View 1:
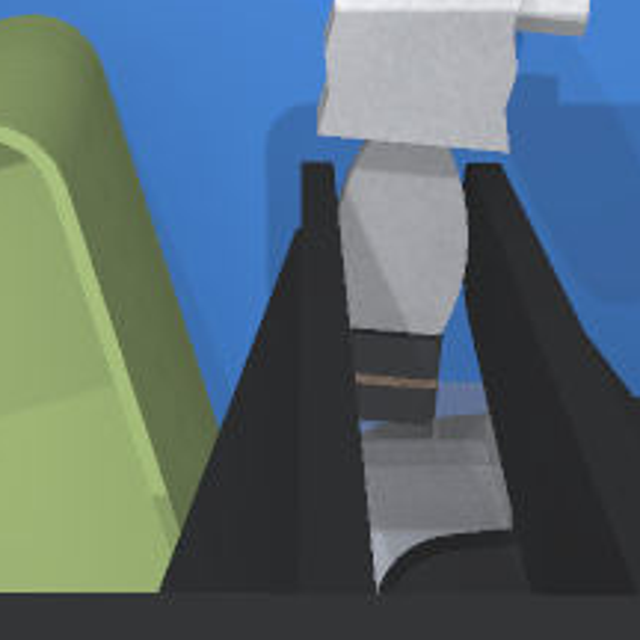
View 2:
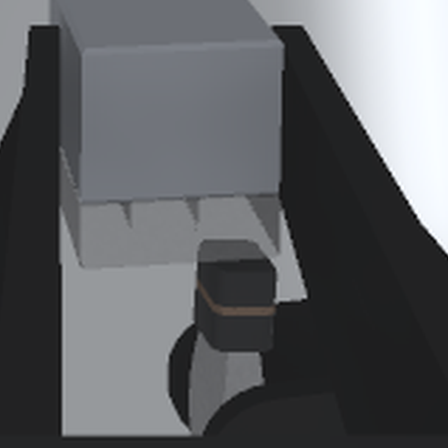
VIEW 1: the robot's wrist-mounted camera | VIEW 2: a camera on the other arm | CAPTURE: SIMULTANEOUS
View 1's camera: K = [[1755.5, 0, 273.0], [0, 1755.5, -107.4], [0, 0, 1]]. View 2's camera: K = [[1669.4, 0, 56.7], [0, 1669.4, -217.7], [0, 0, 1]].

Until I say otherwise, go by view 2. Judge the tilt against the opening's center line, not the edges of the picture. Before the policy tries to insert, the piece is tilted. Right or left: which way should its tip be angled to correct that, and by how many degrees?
Left, 3.2 degrees

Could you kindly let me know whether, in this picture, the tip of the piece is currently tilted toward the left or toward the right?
The tip is tilted toward the right.

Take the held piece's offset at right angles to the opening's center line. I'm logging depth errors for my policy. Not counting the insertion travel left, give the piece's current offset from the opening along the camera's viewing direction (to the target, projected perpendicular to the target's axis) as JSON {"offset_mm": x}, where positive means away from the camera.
{"offset_mm": 3.3}

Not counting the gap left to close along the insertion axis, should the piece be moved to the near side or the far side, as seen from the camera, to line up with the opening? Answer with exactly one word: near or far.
near

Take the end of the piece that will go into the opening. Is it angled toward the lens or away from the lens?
Away from the lens

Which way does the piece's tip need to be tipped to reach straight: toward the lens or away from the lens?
Toward the lens, by 5.8°.

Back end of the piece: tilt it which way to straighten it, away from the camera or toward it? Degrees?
Away from the camera, 5.8°

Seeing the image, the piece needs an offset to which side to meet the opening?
The left

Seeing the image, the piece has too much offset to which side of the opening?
The right
